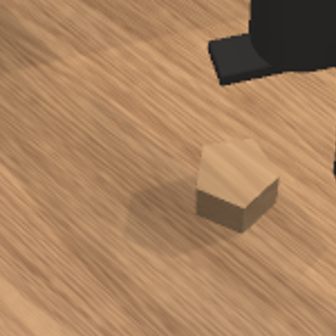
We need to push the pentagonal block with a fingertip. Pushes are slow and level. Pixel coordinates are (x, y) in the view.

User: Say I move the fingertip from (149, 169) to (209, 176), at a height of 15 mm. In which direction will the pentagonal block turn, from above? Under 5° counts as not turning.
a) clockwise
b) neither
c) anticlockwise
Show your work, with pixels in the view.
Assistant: In the view, it goes mostly right.
The center of mass is at (234, 184). Projected to the push's height, it's at (234, 179).
The push's line passes through the center of mass.
Pushing right, through the center of mass, slides it with almost no turn.
Answer: b
